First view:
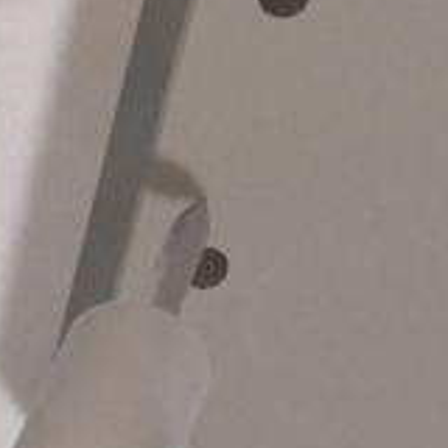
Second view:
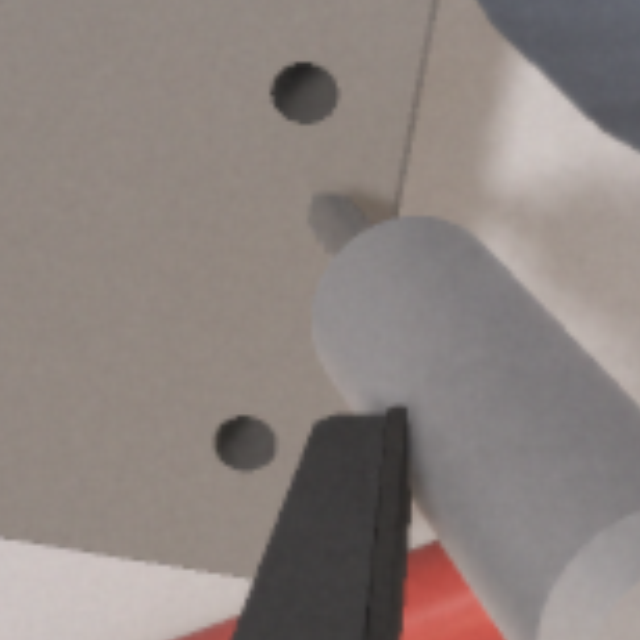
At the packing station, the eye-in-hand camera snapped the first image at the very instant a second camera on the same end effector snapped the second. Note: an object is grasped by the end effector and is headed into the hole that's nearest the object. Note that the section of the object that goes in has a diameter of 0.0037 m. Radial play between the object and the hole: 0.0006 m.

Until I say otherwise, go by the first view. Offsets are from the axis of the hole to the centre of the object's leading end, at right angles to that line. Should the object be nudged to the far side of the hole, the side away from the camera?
Yes

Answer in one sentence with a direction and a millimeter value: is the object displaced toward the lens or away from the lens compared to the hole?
It is displaced 8 mm toward the lens.

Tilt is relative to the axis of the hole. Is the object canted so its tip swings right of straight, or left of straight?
Right

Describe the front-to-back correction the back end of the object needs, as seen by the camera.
Leaning toward the camera

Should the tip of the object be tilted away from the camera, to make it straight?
Yes

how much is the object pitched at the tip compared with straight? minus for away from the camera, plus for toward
+3°
